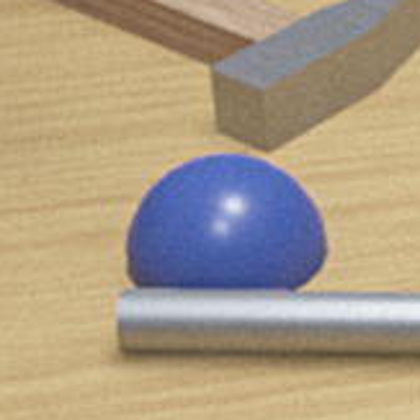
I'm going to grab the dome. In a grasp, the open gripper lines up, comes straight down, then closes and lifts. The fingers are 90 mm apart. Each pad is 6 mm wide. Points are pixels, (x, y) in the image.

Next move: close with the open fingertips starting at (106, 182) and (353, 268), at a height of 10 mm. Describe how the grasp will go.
It's held firmly, and lifts cleanly.
